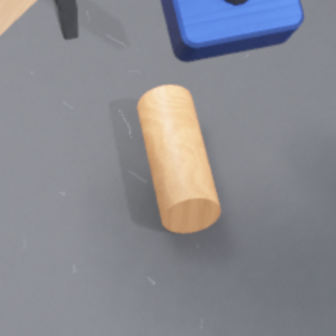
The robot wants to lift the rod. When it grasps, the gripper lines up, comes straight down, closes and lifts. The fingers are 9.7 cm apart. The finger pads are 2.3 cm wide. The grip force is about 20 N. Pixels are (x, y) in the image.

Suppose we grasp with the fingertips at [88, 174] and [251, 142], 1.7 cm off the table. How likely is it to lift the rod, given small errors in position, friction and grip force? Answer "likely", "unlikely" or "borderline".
likely
